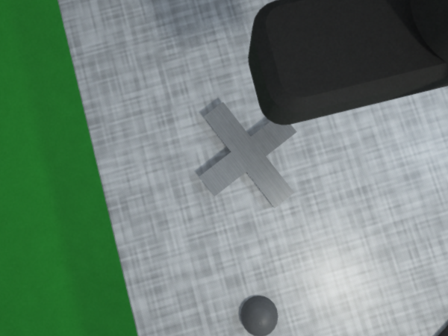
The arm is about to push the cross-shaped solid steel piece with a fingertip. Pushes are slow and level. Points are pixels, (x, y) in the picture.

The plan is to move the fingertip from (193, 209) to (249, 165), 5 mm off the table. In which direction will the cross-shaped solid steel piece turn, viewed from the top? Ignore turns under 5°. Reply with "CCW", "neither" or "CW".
CCW
